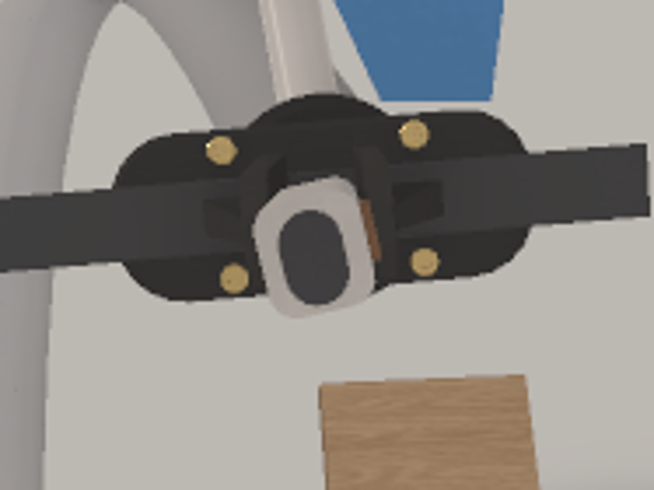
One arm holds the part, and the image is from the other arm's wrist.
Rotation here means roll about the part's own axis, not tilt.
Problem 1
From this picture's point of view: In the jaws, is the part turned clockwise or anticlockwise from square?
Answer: Anticlockwise
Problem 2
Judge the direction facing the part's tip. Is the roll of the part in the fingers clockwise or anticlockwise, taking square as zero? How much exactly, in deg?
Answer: Anticlockwise, 8 deg
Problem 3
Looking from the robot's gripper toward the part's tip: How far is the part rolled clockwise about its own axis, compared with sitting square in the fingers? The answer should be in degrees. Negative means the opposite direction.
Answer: +8
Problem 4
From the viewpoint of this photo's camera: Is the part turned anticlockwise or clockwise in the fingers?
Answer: Anticlockwise
